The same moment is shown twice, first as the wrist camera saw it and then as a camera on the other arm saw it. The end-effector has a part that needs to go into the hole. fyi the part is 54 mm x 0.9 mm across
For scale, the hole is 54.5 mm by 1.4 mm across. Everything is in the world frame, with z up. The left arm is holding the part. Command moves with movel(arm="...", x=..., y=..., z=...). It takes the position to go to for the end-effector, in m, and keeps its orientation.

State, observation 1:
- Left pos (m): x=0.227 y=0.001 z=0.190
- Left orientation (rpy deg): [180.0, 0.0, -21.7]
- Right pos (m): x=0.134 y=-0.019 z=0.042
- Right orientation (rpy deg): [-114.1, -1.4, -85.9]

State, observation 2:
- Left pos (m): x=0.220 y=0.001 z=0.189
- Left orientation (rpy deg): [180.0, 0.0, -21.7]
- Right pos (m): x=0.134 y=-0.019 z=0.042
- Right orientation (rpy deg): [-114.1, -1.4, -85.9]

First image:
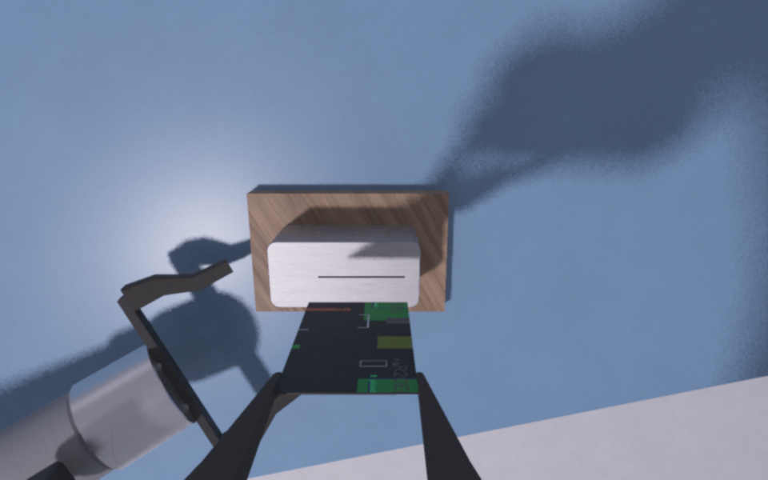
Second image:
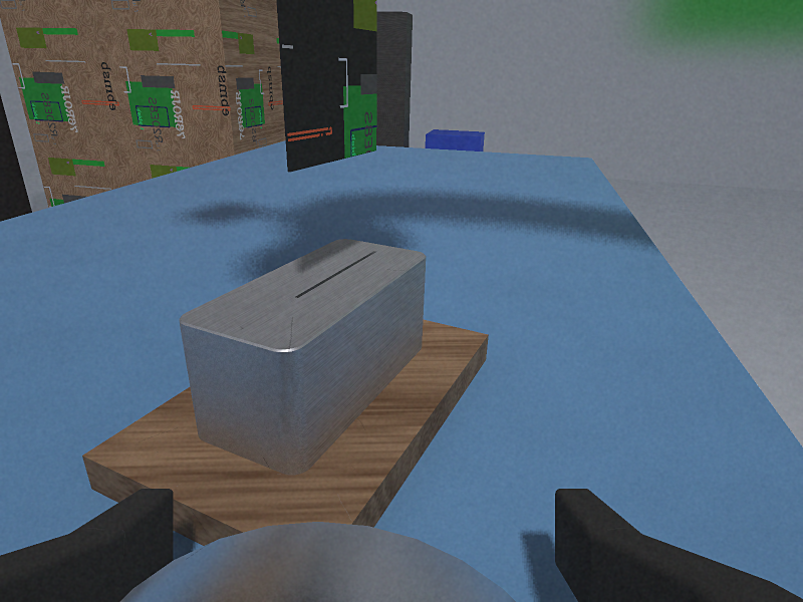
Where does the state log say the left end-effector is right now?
x=0.220 y=0.001 z=0.189
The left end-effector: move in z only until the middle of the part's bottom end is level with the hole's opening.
movel(arm="left", x=0.220, y=0.001, z=0.148)
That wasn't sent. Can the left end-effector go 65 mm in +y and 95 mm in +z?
movel(arm="left", x=0.220, y=0.066, z=0.284)
